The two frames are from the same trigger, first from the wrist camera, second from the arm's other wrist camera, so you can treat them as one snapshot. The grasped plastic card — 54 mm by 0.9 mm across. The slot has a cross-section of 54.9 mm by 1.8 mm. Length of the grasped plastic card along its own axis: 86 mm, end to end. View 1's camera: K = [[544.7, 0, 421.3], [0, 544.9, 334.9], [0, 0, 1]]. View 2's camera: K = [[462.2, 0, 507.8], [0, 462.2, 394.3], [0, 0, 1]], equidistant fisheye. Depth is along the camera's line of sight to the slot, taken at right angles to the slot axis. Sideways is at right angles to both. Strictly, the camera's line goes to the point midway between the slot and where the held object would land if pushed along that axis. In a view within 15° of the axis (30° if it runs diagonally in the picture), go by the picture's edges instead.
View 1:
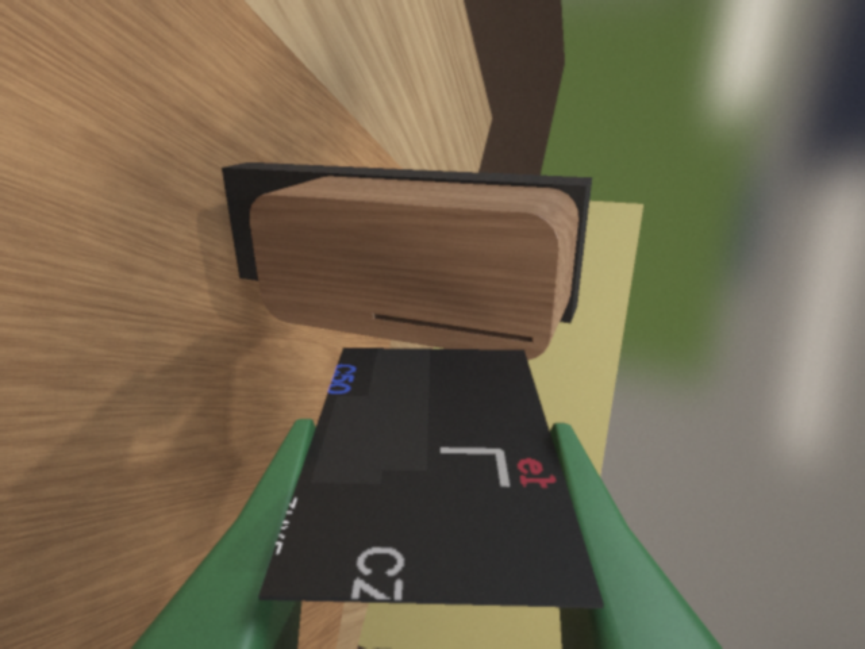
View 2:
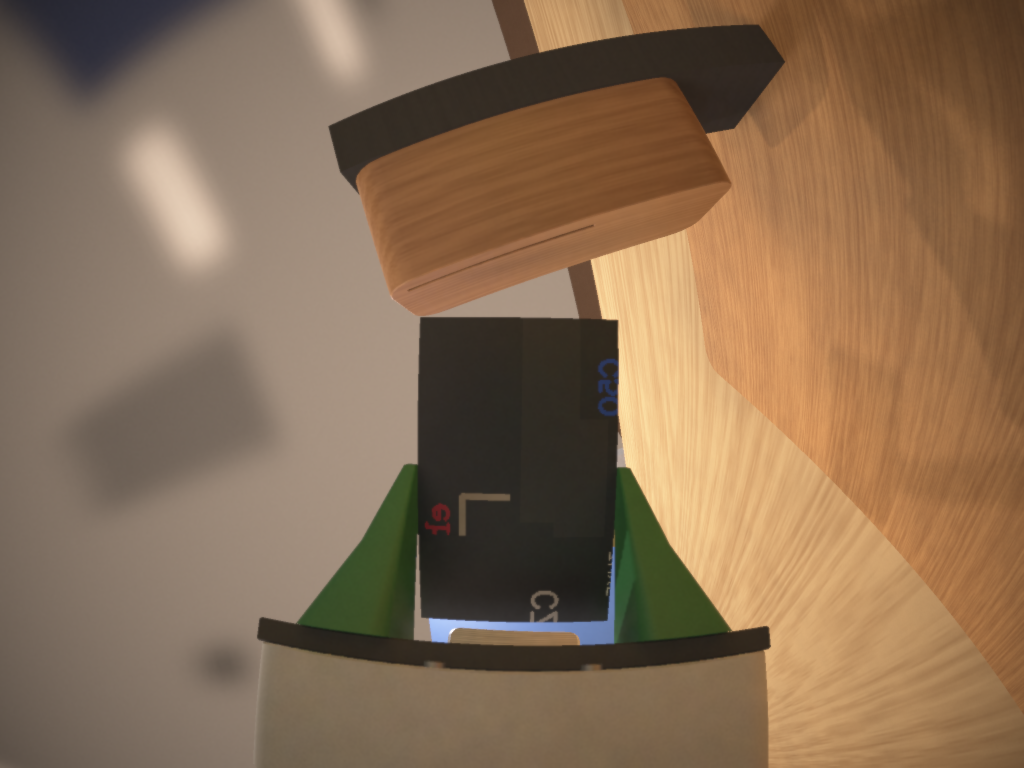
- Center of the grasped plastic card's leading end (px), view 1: (433, 349)
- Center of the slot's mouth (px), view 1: (448, 327)
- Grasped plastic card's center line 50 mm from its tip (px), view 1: (431, 456)
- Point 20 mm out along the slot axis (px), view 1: (426, 353)
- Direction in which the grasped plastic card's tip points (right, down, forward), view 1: [0.03, -0.44, 0.90]
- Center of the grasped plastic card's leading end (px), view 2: (519, 317)
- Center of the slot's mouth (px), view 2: (501, 255)
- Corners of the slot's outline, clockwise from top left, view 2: (409, 289), (592, 224), (592, 227), (411, 290)
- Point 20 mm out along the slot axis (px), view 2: (527, 322)
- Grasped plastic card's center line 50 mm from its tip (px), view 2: (516, 503)
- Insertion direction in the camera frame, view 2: [-0.34, -0.94, 0.01]
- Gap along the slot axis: 18 mm
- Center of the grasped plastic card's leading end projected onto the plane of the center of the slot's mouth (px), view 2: (497, 258)
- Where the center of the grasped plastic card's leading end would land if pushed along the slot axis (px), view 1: (452, 326)

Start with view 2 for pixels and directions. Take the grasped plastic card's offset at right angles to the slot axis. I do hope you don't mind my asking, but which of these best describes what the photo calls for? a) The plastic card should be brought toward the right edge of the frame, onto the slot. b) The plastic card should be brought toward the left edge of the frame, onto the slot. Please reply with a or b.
a

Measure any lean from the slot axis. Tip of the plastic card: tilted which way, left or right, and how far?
20° to the right

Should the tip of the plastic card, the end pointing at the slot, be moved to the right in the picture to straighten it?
No

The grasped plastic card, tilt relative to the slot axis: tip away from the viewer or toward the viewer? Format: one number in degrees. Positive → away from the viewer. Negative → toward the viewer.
2

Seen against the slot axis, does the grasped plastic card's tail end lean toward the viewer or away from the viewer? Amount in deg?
Toward, 2°
